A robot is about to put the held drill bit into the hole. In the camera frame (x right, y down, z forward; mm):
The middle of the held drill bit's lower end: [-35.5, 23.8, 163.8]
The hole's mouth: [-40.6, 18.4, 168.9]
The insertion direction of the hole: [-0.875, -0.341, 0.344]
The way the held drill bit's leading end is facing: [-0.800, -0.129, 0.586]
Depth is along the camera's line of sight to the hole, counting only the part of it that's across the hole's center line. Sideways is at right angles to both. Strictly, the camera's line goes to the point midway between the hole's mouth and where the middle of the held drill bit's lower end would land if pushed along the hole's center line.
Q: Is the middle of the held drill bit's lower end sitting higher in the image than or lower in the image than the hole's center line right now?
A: lower
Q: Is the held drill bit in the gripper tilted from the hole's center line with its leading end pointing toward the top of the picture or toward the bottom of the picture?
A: down
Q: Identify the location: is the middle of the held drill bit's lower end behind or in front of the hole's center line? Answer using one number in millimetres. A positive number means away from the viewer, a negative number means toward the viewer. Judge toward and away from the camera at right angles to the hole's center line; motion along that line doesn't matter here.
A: -1.7
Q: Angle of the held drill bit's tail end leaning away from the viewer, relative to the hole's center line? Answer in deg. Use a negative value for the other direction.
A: -18
